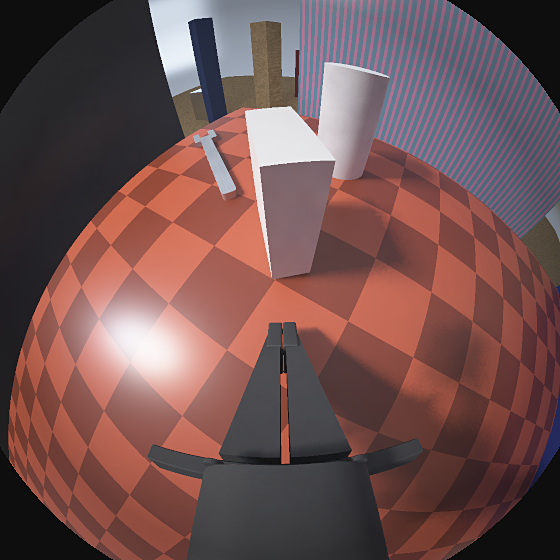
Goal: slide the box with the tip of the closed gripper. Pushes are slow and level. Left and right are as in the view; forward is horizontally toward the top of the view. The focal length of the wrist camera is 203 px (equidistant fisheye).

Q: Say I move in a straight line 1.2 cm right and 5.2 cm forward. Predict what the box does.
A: It slides, and turns counterclockwise by about 5° (seen from above).

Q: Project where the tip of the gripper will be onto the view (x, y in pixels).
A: (299, 256)

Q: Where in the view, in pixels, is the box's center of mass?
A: (280, 194)

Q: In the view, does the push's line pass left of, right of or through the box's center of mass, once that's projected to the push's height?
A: Right of it
